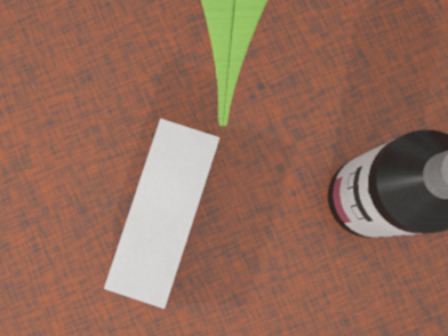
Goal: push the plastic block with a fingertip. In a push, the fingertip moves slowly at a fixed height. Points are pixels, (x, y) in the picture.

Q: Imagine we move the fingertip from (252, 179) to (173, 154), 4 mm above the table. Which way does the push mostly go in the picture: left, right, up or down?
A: left

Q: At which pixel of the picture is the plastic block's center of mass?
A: (162, 214)

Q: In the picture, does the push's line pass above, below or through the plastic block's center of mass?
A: Above it

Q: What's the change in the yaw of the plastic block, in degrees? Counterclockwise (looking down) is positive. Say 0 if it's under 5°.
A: 23
